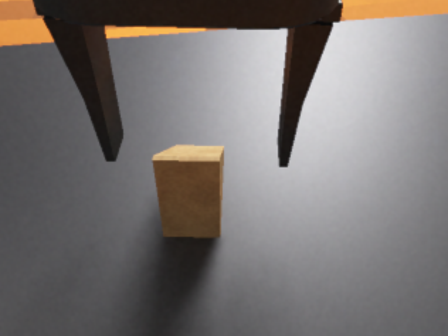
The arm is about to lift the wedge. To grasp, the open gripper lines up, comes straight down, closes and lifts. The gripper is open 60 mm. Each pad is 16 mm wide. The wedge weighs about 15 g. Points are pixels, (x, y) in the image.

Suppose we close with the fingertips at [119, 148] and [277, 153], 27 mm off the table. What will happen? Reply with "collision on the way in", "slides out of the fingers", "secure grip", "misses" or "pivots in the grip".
secure grip
